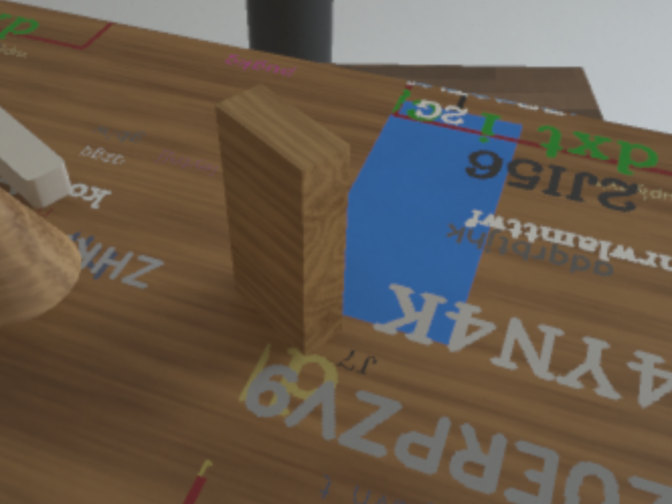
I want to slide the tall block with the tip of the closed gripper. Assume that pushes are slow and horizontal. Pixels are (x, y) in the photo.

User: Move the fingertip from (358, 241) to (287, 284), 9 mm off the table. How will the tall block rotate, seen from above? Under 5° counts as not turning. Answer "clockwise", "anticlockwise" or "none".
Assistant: anticlockwise
